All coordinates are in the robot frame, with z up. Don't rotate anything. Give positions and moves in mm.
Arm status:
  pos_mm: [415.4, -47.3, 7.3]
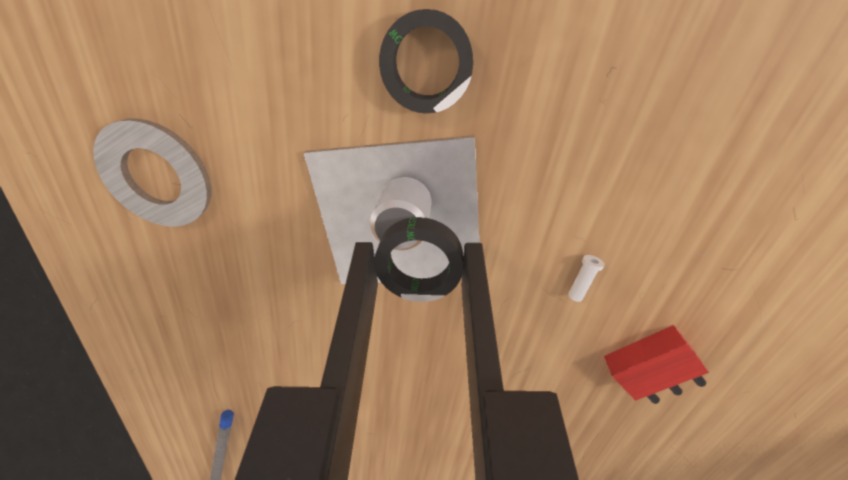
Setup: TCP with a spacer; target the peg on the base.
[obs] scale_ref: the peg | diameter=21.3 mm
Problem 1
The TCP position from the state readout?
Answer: [415.4, -47.3, 7.3]
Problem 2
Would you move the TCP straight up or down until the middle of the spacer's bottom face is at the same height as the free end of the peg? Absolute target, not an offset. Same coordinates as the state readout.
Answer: [415.4, -47.3, 6.1]
